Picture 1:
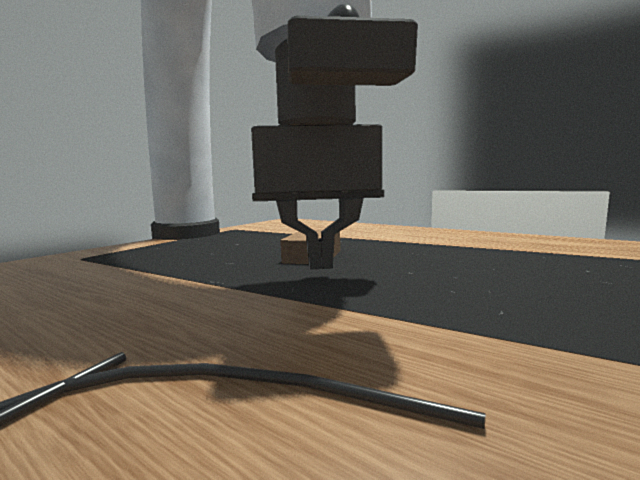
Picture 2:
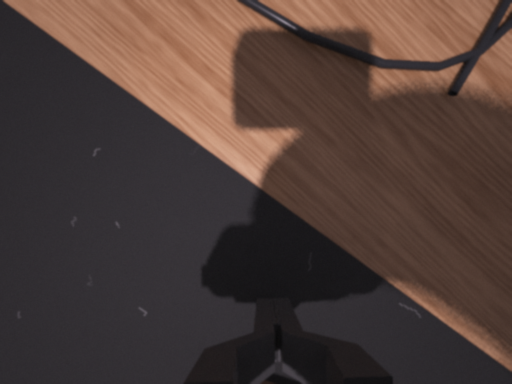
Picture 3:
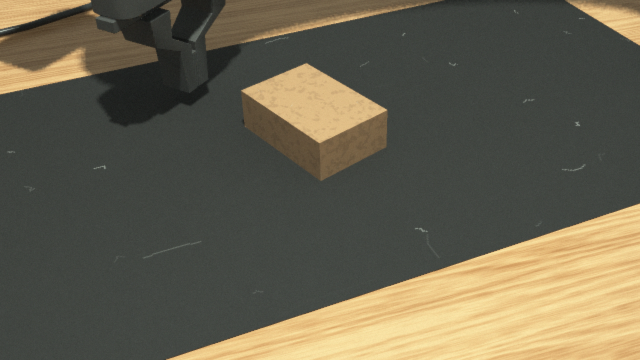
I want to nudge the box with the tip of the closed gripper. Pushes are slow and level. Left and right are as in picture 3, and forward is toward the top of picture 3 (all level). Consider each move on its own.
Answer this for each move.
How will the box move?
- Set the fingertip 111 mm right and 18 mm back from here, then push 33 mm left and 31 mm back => It slides, and turns clockwise by about 30° (seen from above).
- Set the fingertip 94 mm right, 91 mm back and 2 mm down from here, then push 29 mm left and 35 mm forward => It slides, and turns clockwise by about 15° (seen from above).
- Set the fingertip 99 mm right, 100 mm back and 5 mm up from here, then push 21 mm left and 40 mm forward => It slides along with almost no turn.
